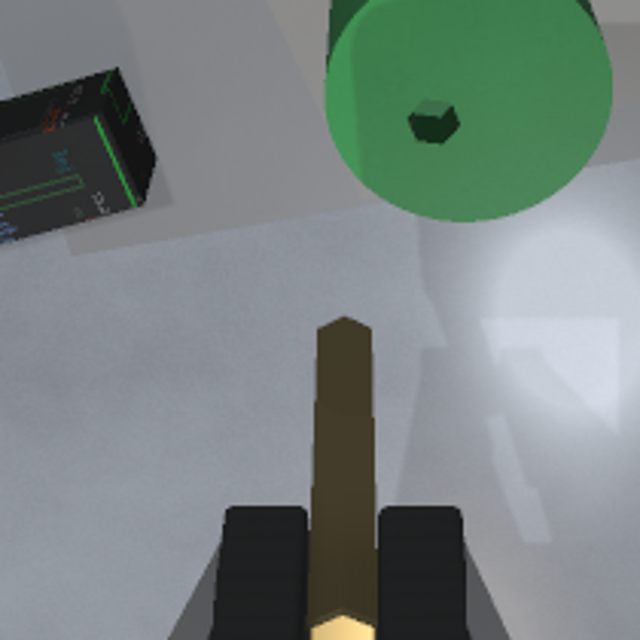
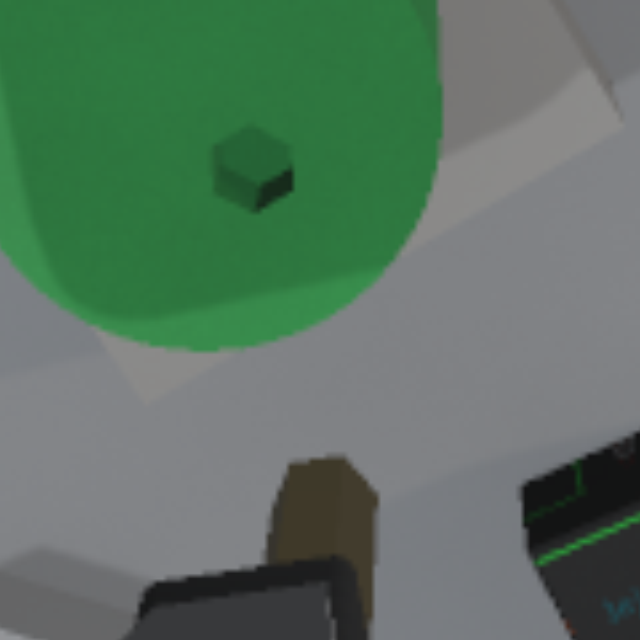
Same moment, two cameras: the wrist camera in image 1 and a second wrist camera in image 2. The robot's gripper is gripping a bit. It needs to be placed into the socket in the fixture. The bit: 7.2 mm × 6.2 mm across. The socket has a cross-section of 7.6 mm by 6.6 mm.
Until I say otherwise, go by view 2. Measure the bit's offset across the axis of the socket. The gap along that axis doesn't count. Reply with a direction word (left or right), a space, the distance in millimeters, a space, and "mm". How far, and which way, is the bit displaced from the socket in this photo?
right 9 mm
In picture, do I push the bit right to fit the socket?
No
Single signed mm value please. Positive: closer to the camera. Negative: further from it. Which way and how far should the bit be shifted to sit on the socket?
9
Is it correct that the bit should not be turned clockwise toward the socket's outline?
Yes
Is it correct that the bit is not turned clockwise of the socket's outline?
No
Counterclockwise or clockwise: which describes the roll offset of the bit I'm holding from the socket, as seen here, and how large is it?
Clockwise, 22°.
